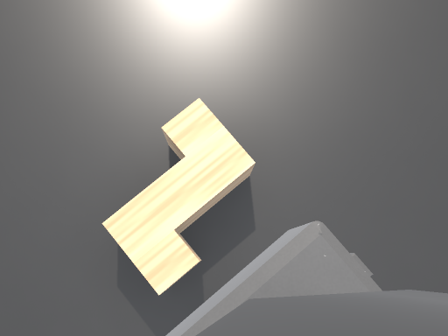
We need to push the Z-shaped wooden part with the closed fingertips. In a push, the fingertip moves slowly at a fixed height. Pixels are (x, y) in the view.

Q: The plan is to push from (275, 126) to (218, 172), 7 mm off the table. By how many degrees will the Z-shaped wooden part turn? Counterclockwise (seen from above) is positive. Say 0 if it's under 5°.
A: 0
